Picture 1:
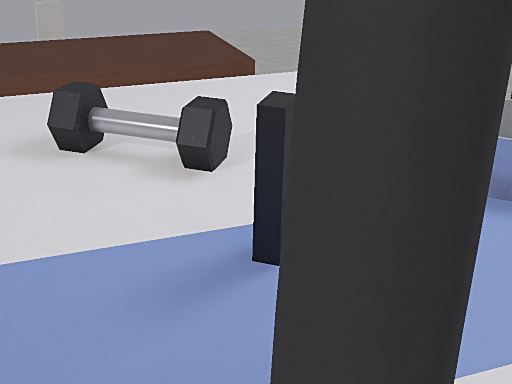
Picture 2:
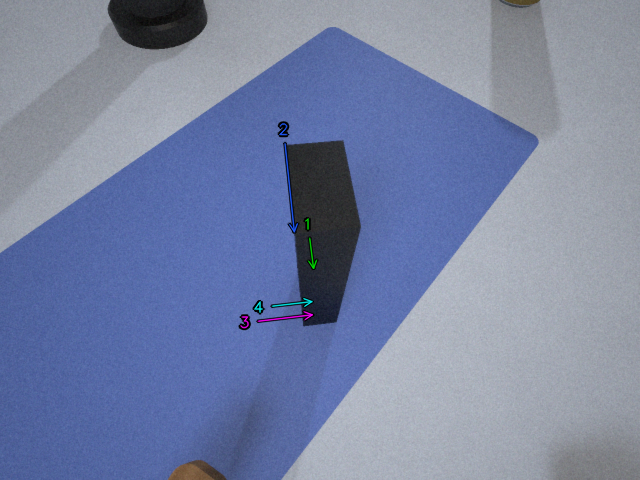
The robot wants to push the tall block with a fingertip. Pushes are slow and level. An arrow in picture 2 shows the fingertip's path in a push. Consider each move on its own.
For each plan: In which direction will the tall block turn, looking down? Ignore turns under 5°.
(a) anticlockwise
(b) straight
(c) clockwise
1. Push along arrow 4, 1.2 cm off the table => a
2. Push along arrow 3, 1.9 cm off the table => a
